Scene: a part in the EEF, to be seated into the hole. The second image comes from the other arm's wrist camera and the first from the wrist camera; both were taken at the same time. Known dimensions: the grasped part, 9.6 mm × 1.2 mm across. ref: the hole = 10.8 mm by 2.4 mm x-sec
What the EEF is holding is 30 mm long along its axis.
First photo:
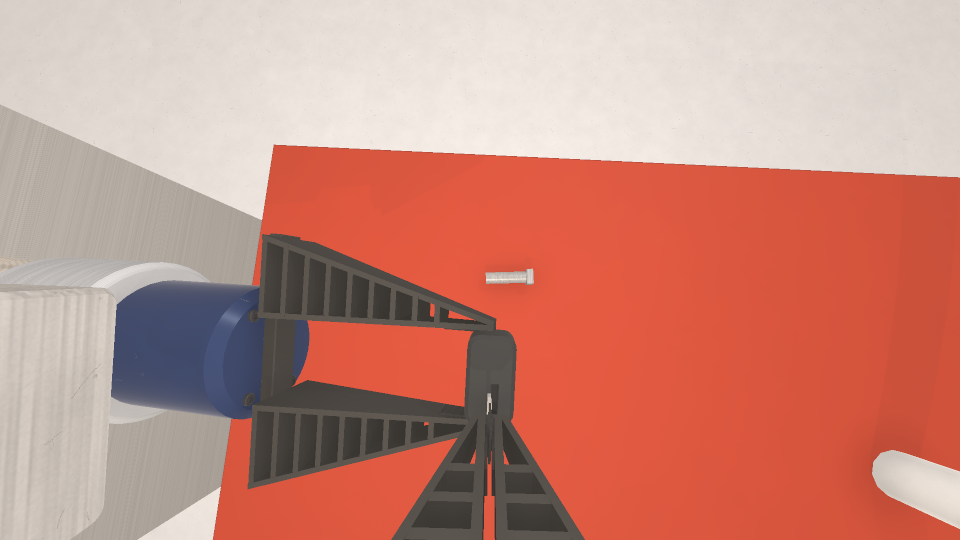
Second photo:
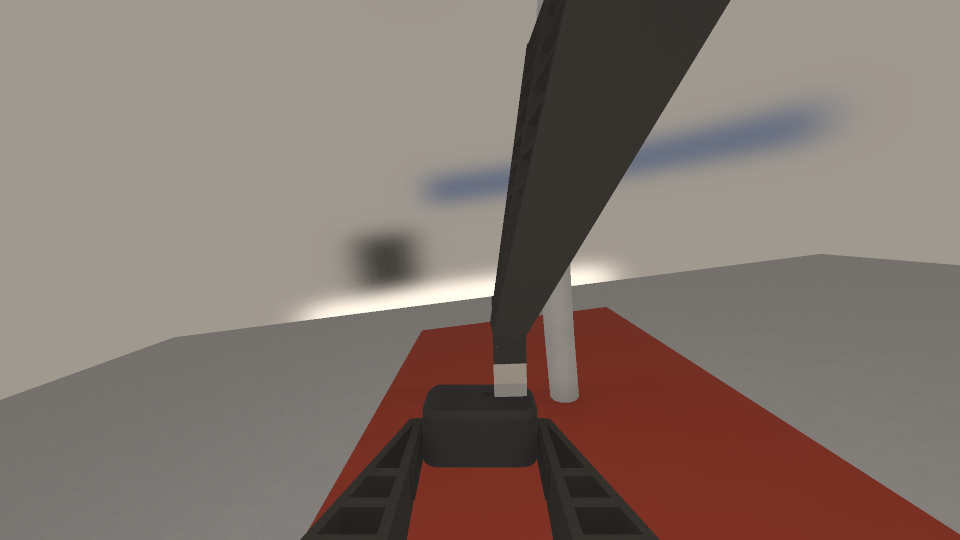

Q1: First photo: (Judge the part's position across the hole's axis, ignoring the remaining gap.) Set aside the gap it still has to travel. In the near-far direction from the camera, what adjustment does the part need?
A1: Move it nearer the camera.

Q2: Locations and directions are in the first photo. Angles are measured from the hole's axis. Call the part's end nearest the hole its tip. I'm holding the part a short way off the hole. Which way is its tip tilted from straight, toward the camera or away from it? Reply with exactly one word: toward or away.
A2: away

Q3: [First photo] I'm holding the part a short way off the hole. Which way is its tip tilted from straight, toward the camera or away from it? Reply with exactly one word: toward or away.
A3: away

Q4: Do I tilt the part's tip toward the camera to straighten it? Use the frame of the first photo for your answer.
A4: Yes.

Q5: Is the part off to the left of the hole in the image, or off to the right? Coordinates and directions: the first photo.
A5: It's off to the left.

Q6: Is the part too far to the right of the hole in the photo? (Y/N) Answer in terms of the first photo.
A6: N
